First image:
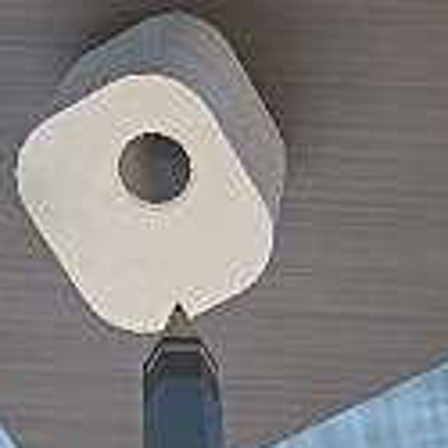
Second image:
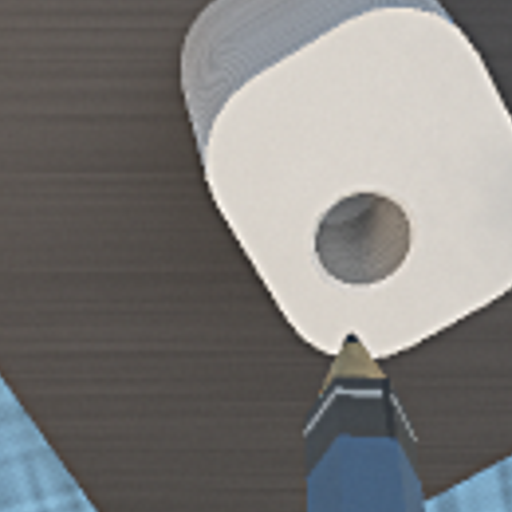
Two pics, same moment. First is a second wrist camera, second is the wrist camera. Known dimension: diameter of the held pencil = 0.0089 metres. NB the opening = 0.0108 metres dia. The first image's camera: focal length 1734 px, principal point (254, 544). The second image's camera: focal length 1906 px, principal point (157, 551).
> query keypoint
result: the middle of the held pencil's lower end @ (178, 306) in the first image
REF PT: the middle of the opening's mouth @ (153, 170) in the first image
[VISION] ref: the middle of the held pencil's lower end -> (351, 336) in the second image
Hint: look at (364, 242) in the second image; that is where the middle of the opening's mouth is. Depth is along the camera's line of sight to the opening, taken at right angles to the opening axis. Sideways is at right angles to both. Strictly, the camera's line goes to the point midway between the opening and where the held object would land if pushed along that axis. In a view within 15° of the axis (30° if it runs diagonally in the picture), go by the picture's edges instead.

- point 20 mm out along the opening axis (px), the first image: (136, 216)
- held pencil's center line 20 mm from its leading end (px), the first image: (180, 373)
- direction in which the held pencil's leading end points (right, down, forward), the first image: [-0.05, -0.51, 0.86]
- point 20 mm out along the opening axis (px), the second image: (396, 311)
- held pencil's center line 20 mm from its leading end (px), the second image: (359, 429)
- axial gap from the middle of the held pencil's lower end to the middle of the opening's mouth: 38.3 mm
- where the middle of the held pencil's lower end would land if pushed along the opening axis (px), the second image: (297, 197)
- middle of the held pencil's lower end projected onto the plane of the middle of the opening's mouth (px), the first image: (205, 206)
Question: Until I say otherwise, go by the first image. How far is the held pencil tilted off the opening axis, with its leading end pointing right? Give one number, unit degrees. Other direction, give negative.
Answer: -7
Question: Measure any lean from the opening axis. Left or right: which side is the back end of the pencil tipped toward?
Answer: Right
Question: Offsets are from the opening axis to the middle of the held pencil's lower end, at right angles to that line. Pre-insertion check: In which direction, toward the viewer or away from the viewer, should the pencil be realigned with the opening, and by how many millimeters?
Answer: Toward the viewer, 2.7 mm
